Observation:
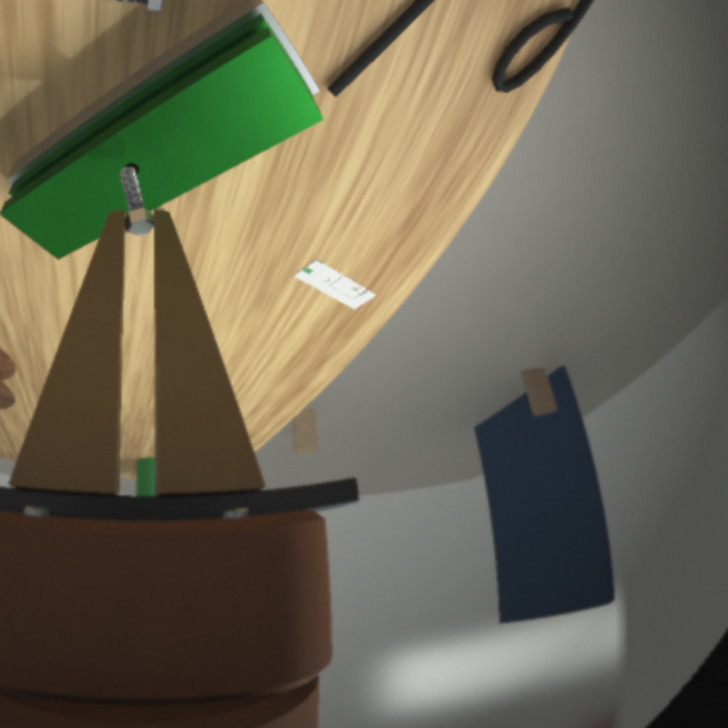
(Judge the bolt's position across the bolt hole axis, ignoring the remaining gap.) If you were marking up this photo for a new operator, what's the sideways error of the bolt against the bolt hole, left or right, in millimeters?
Left, 1.4 mm
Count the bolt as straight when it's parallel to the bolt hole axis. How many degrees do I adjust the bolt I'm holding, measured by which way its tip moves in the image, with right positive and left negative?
18°
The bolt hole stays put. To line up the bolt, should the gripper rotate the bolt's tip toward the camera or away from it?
Rotate the tip 8° away from the camera.
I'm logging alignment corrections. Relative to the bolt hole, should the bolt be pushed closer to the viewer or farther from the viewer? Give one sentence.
It should be pushed farther from the viewer.
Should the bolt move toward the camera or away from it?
away
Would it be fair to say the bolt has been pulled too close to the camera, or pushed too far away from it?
pulled
